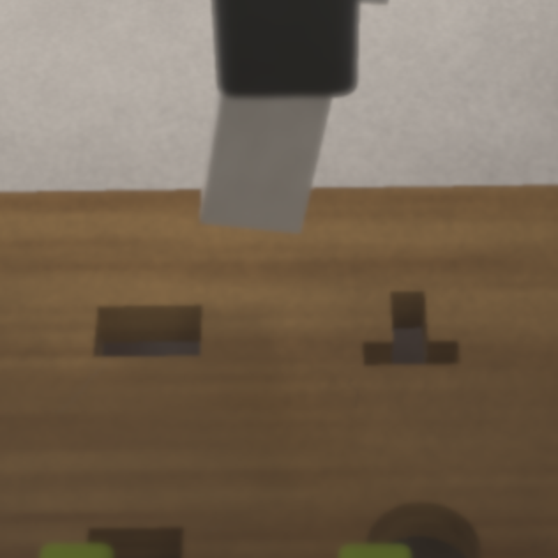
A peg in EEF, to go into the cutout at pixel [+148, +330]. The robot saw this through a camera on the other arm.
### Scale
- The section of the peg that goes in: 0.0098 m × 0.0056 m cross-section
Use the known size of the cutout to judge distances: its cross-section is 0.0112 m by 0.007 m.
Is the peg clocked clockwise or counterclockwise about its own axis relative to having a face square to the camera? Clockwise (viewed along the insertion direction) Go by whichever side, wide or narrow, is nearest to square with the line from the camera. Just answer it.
counterclockwise

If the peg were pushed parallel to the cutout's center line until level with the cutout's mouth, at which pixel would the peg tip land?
(256, 317)

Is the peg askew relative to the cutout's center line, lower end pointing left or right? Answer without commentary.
left

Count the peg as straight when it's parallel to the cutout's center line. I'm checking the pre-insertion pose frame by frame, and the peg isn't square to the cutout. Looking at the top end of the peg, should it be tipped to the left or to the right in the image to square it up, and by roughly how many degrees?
To the left, about 9°

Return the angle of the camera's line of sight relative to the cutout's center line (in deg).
40

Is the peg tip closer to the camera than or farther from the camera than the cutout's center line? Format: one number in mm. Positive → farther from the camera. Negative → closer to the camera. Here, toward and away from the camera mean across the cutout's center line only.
0.5

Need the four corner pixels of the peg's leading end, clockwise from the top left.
(201, 181), (300, 191), (300, 233), (200, 223)

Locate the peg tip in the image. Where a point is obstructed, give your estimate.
(250, 207)

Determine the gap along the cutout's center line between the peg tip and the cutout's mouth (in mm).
16.9

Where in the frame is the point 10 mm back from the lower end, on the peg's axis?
(264, 134)

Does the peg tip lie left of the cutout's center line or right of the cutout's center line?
right

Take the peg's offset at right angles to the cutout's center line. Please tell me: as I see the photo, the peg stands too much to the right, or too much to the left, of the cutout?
Too much to the right
